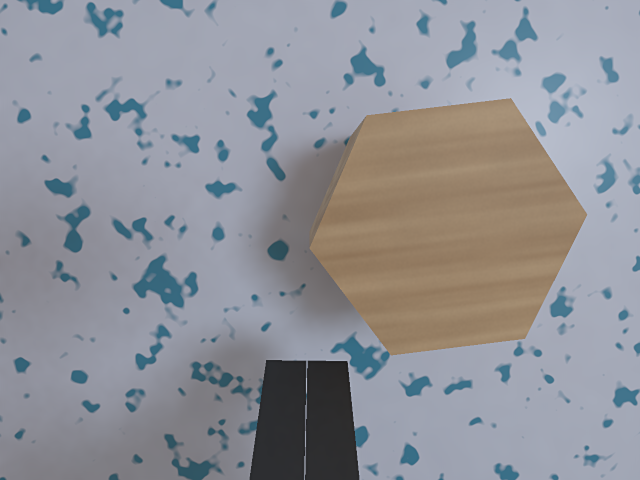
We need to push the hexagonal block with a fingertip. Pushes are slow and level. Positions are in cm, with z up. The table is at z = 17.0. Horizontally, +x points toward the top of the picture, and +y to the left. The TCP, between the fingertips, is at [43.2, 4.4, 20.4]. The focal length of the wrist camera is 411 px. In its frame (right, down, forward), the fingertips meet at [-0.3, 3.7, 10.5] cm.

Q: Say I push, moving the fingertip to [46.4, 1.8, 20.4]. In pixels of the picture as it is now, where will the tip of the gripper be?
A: [412, 262]

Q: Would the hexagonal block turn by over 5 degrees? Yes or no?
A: No

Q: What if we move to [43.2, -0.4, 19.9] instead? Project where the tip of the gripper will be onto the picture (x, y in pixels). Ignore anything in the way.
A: [482, 374]

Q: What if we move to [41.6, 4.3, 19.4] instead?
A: [311, 422]

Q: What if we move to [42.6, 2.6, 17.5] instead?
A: [360, 360]

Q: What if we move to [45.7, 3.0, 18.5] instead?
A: [355, 273]

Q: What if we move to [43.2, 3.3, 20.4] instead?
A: [348, 386]

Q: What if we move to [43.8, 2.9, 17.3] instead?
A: [352, 322]
